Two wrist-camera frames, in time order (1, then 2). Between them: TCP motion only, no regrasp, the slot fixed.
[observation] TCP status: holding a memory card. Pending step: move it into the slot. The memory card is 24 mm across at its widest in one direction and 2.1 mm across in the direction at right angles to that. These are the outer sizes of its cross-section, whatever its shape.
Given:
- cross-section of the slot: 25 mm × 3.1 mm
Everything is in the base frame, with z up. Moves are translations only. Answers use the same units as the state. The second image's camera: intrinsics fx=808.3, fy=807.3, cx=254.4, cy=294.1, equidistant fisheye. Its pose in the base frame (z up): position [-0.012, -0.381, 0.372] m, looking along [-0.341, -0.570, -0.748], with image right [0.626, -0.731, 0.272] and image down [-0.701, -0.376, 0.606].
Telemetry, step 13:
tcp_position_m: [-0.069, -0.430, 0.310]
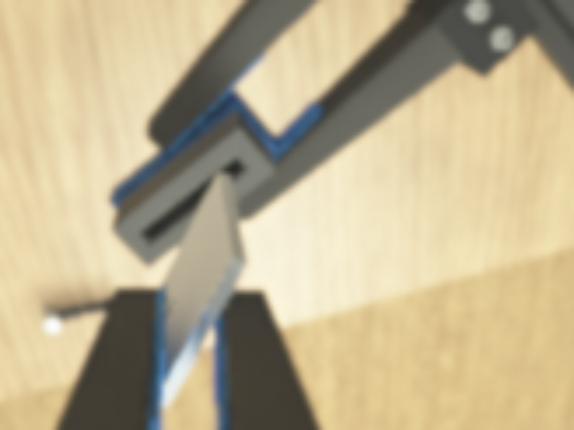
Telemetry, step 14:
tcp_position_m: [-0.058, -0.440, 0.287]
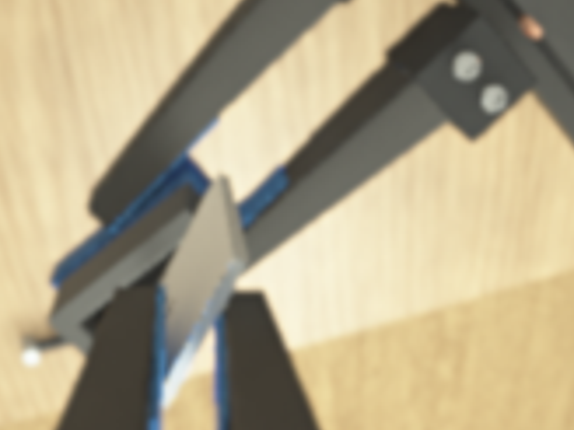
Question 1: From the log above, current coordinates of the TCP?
[-0.058, -0.440, 0.287]

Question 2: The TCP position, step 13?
[-0.069, -0.430, 0.310]

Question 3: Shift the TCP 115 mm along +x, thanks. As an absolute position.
[0.057, -0.440, 0.287]
